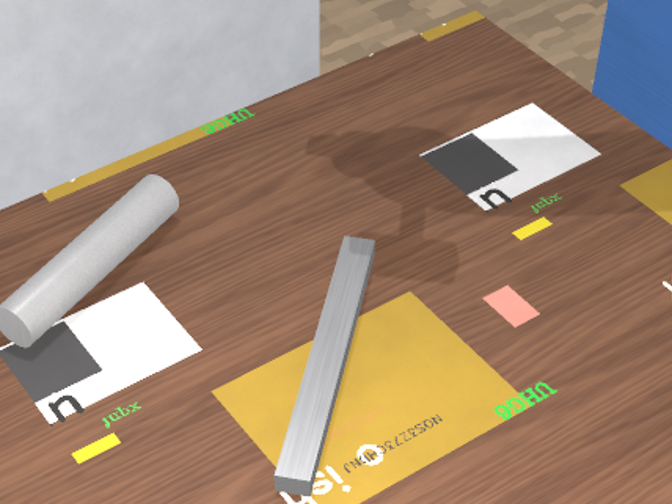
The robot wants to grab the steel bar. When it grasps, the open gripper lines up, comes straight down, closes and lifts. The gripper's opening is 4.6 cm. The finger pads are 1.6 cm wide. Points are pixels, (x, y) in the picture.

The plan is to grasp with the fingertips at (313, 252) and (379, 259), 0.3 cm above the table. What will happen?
It swings in the fingers, since they grip too far from its center of mass.
